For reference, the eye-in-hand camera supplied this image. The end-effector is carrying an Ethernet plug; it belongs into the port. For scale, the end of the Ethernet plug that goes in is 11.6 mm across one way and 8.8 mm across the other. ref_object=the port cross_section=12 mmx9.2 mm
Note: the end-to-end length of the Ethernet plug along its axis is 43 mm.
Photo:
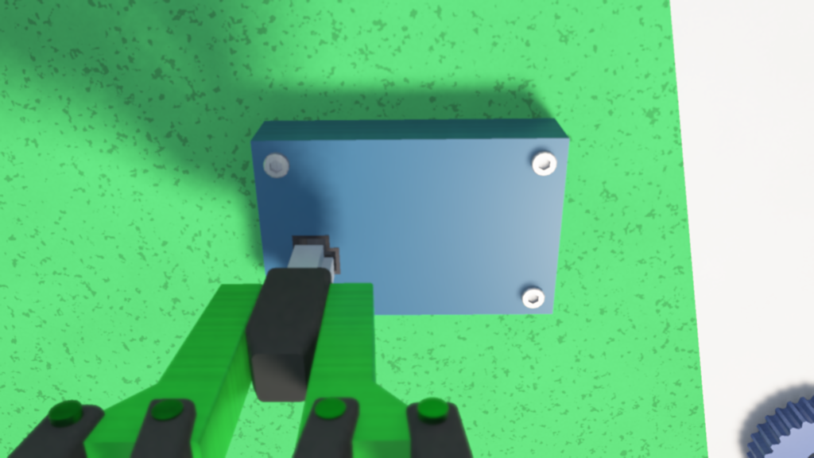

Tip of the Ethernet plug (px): (310, 266)
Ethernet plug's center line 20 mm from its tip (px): (298, 311)
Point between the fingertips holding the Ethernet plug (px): (298, 309)
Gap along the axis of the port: 2.5 mm
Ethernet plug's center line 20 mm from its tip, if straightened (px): (298, 311)
